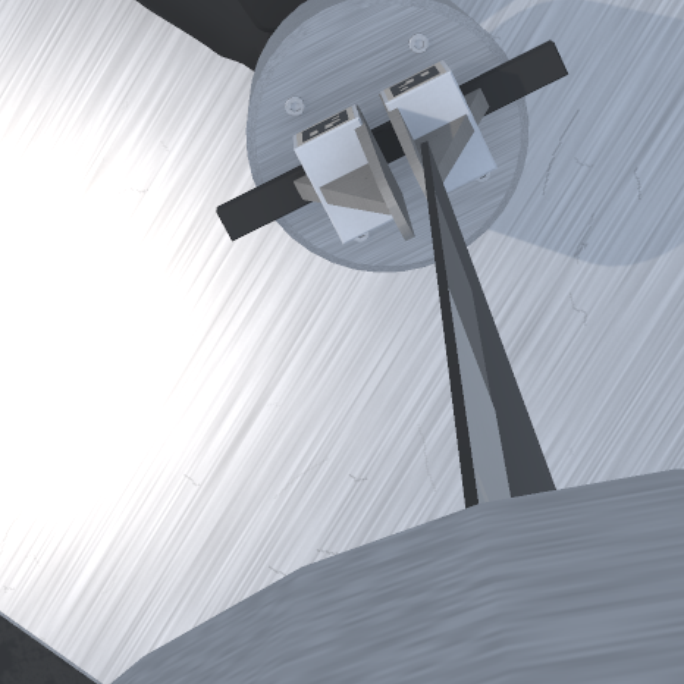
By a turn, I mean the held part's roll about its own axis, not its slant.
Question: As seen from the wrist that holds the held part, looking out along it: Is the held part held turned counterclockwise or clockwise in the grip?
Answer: counterclockwise
